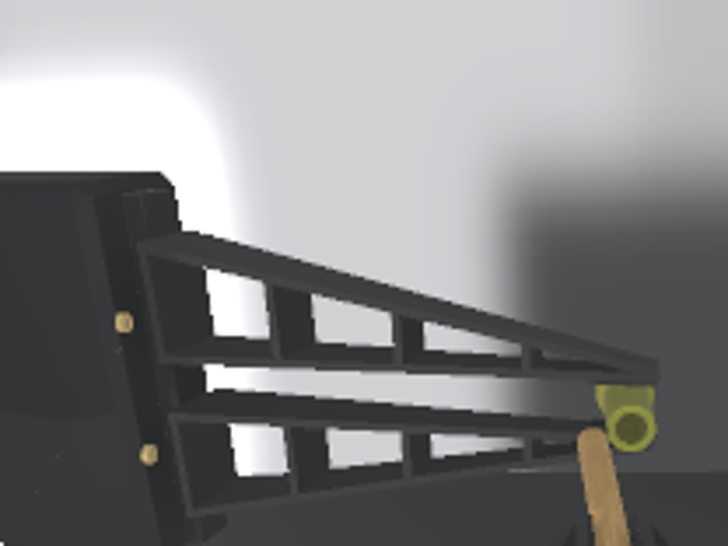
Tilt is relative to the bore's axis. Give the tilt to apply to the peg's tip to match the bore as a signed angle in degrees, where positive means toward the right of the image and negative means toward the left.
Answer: +3.4°
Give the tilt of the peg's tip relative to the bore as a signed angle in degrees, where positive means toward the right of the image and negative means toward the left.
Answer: -3.4°
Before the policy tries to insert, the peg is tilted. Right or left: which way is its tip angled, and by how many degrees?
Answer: Left, 3.4 degrees
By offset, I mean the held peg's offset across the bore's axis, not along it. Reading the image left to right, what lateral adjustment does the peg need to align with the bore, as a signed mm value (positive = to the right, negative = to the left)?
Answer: +8.6 mm
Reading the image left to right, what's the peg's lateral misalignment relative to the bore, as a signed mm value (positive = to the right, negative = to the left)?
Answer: -8.6 mm
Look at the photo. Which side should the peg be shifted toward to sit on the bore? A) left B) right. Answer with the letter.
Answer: B
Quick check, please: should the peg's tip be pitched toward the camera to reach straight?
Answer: No
